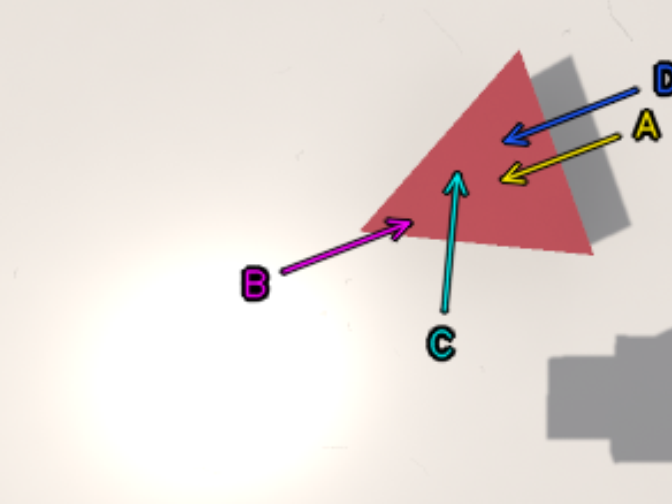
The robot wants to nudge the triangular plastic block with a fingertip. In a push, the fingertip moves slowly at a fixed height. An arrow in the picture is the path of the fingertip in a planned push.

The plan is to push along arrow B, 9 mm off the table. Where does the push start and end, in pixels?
From [283, 271] to [408, 223]

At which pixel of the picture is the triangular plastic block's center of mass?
[490, 186]

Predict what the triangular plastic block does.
It slides along with almost no turn.
